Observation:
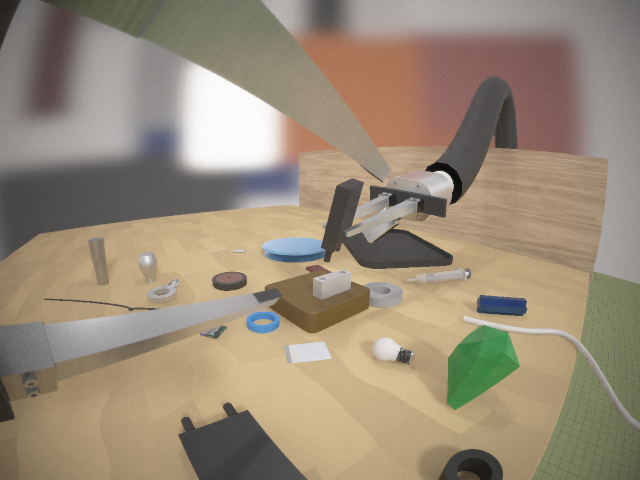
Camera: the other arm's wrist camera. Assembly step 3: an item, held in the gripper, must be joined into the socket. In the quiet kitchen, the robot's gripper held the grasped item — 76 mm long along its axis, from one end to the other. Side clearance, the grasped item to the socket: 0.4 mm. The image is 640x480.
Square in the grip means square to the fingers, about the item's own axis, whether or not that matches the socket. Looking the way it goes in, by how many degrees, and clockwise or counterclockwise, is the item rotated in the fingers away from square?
It's rotated 27° counterclockwise away from square.
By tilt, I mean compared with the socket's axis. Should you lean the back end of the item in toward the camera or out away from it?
away
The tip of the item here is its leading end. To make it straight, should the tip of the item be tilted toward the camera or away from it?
The tip should be tilted 12° toward the camera.
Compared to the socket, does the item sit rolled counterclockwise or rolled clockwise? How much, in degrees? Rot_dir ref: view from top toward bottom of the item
Counterclockwise, 27 degrees
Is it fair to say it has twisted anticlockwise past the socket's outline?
Yes
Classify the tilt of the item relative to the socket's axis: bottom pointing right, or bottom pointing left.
Left
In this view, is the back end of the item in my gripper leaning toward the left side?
No
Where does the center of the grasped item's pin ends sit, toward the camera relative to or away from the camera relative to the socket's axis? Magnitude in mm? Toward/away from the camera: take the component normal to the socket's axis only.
Unclear from this view: probably between 9 mm toward and 4 mm away. A closer look or another angle would help.
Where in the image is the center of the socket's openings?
(332,275)
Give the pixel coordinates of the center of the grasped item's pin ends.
(331,255)
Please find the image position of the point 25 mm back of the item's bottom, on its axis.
(337,233)
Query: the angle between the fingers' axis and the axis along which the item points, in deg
78 degrees
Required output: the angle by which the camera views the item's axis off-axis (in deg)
62 degrees
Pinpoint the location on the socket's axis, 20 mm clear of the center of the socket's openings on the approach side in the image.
(333,256)
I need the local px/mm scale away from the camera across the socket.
0.3
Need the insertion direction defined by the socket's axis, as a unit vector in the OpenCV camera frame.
[-0.01, 0.97, 0.24]
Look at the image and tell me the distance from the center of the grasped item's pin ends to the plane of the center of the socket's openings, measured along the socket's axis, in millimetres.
22 mm
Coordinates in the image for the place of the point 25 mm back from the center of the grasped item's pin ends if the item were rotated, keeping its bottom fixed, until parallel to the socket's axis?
(332,231)
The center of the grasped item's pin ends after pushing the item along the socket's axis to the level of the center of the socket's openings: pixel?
(331,275)
